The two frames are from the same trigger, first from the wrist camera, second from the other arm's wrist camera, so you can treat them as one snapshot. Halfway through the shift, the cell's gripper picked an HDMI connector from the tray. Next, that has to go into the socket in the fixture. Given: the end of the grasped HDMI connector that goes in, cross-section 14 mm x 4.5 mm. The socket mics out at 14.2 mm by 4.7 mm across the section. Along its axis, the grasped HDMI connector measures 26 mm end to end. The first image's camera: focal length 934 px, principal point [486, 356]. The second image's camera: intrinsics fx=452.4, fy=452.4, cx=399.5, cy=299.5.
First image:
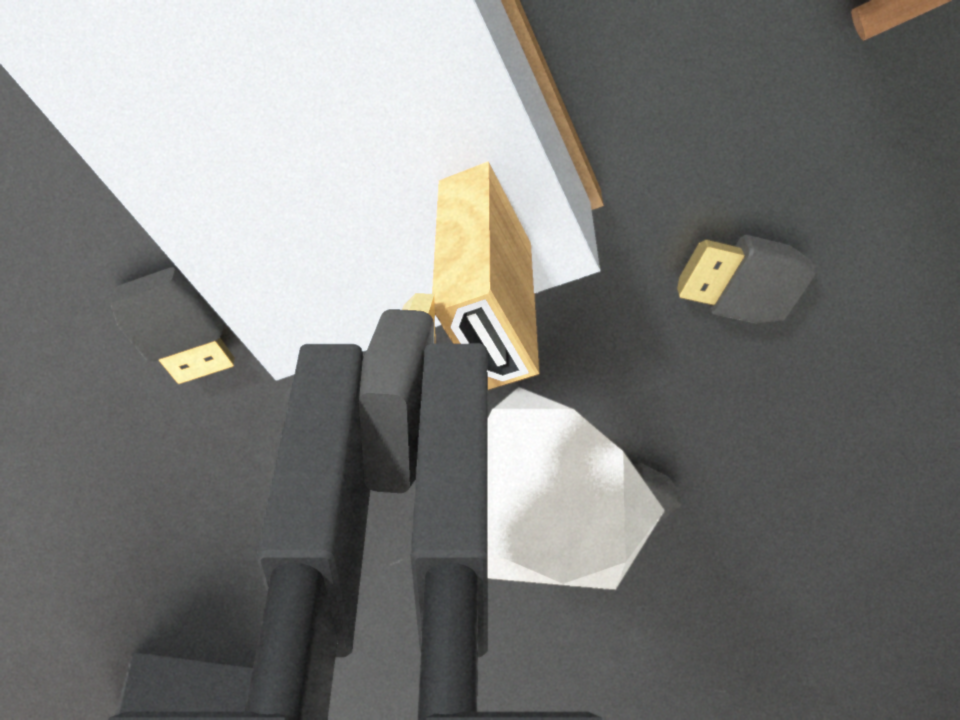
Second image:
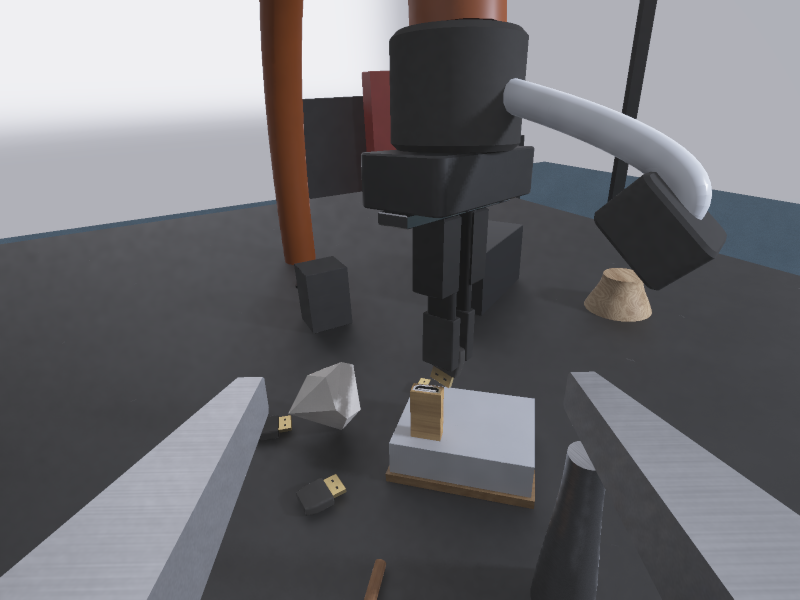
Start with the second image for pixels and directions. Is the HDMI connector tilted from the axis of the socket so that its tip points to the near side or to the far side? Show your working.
Tip at [441, 381]
10 mm back along its center line: [445, 367]
If it were straight, that would be at [441, 367]
The difference has a component of 0.3 px to the near side
At about 0.84 px/mm, that's 0.3 / 0.84 = 0.4 mm
Its rear end leans asin(0.4 / 10) = 2° that way, so its tip points to the far side
Answer: far side
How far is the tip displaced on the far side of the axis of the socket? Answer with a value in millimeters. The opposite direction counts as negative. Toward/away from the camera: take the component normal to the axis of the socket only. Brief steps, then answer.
The second image: tip at [441, 381], socket at [427, 388]
The first image: tip at [420, 334], socket at [486, 344]
Let g be the gap along the axis, d the offset away from the second image's camera, and s the offset to the right in the second image
s ≈ 8.4 mm
In the second image it looks 4.5 mm out along the axis: 0.84 g + 0.54 d - 0.01 s = 4.5
In the first image it looks -9.7 mm across the axis (right is positive): -0.82 d - 0.57 s = -9.7
Solving: g = 1.6 mm, d = 6.0 mm
Answer: 6.0
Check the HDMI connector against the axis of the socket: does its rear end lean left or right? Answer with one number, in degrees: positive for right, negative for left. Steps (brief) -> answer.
Tip at [441, 381]
10 mm back along its center line: [445, 367]
If it were straight, that would be at [441, 367]
The difference has a component of 4.0 px right
At about 1.68 px/mm, that's 4.0 / 1.68 = 2.4 mm
Its rear end leans asin(2.4 / 10) = 14° that way, so its tip points left
Answer: 14
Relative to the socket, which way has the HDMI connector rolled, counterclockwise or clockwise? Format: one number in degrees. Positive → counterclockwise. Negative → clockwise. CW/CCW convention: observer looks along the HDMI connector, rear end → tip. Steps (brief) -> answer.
Across its tip, its midline runs from [432, 375] to [450, 387]
Matched to the socket, that would run from [430, 377] to [452, 385]
So it's rolled about 24° clockwise
Answer: -24
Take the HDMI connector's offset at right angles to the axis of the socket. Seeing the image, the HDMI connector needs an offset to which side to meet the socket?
The left
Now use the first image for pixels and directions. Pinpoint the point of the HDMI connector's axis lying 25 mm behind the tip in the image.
[387, 438]
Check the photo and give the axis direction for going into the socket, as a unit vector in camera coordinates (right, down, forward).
[0.00, -0.70, 0.71]
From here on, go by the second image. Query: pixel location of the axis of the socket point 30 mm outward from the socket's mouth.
[427, 343]
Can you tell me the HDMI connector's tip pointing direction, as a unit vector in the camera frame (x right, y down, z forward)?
[-0.22, 0.89, 0.41]
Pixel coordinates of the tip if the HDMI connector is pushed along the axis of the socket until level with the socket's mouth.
[441, 383]
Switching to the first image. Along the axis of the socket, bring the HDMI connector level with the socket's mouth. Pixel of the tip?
[420, 327]
